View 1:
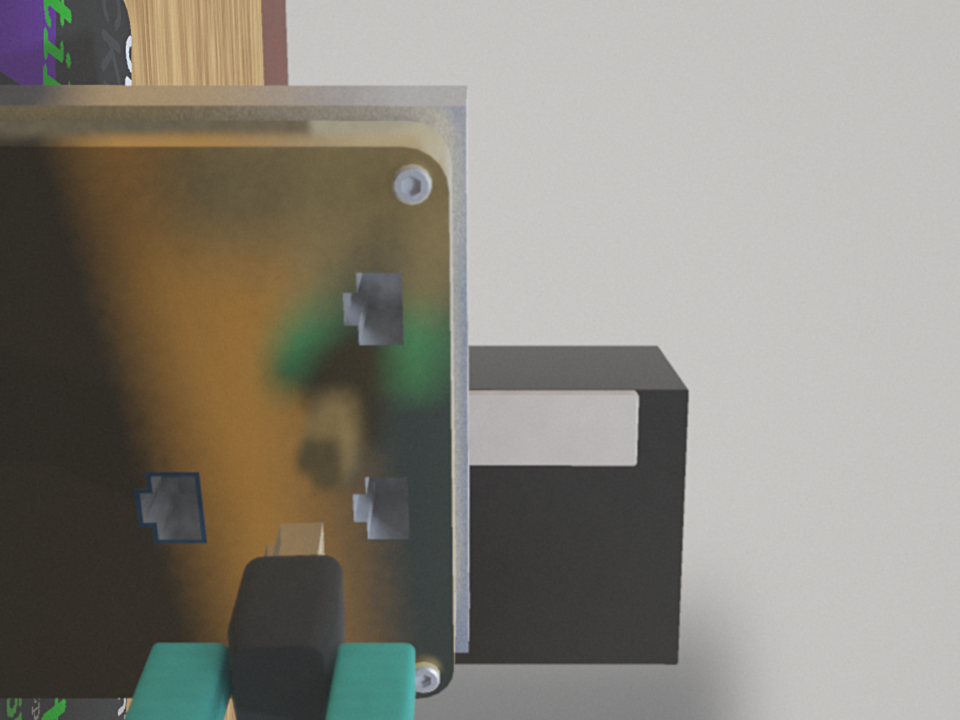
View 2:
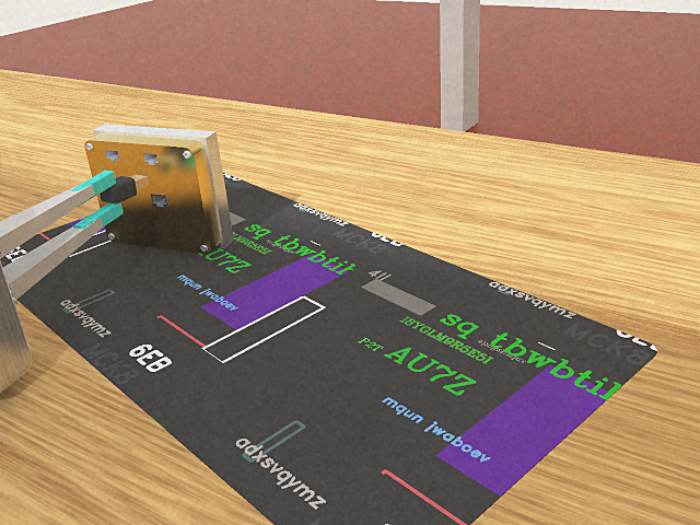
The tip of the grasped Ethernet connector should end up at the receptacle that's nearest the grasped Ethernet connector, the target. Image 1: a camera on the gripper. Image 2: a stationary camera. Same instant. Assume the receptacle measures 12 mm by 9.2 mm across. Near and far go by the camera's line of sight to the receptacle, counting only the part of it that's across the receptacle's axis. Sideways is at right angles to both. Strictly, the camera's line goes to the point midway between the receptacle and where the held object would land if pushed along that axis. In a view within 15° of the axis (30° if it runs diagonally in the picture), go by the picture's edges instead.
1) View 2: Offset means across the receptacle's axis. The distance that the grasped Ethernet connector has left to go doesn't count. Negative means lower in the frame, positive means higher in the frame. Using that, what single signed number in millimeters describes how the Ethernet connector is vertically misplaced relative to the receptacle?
-11 mm
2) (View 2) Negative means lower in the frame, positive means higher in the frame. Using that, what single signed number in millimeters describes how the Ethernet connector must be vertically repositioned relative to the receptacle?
+11 mm
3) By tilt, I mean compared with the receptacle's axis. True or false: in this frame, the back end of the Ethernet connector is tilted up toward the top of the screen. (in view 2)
True
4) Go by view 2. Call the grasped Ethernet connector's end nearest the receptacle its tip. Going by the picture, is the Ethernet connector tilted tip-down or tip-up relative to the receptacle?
tip-down
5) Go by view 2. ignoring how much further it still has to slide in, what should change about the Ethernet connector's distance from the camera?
make it closer
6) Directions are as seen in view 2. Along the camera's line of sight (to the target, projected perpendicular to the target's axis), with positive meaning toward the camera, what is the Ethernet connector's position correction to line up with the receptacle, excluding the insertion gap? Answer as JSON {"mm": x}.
{"mm": 6}
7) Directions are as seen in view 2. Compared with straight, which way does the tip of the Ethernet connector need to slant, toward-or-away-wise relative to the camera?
Away from the camera
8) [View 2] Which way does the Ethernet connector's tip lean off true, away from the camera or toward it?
Toward
